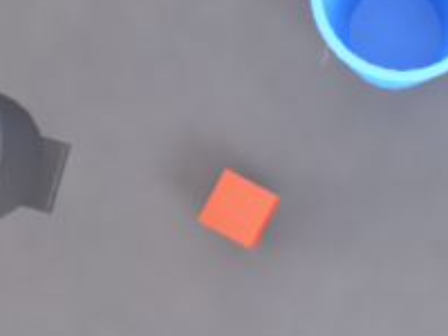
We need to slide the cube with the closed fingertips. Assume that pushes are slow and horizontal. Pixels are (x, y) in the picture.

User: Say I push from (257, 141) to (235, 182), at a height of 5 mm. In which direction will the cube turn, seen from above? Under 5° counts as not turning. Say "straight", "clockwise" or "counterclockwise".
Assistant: counterclockwise
